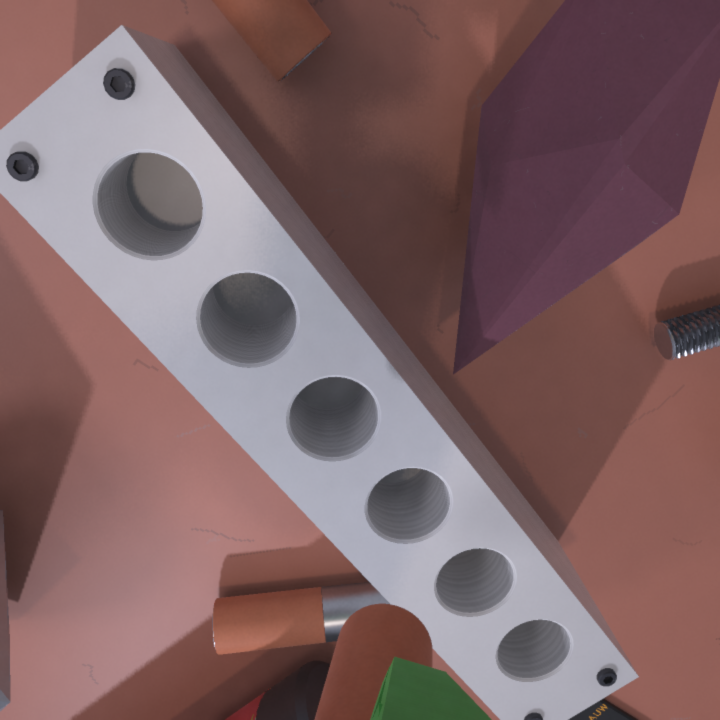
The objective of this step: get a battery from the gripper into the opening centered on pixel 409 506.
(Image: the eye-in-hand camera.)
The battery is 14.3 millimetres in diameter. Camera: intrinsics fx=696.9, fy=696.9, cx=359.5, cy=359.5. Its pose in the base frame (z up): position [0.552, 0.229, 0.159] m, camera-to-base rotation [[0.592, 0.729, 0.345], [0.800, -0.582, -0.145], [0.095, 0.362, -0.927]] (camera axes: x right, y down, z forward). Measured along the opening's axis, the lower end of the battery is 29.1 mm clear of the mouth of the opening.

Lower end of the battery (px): (385, 647)
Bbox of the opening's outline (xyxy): [367, 469, 450, 541]
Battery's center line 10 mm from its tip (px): (379, 686)
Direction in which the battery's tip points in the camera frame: [0.12, -0.12, 0.99]
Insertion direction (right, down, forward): [-0.10, -0.36, 0.93]
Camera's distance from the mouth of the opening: 13.3 cm
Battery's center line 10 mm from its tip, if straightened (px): (394, 702)
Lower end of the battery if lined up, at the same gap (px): (440, 615)
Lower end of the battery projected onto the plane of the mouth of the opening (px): (365, 533)
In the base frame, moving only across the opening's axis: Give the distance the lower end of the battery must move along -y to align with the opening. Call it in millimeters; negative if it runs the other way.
-9.9
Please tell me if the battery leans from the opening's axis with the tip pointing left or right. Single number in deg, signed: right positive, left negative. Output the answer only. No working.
+9
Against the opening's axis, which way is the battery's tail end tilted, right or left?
Left
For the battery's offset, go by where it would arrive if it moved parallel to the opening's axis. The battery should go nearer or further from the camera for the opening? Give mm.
Nearer, 3.6 mm.
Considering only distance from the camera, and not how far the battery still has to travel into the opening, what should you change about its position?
Move it closer to the camera
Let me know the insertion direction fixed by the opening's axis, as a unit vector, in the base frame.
[0.00, 0.00, -1.00]
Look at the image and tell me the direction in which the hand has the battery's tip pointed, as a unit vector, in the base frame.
[0.32, 0.02, -0.95]
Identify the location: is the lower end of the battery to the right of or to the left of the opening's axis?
Left
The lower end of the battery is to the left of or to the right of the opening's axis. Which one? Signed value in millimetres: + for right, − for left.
-9.2
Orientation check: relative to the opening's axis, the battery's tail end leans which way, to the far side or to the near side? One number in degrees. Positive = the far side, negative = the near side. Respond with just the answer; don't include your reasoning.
-17
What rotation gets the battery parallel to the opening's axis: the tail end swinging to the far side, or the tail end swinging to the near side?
Far side
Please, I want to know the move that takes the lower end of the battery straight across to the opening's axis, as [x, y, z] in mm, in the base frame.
[0.6, 9.9, 0.0]
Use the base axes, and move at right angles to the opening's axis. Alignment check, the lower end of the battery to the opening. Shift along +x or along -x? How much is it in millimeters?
0.6 mm +x
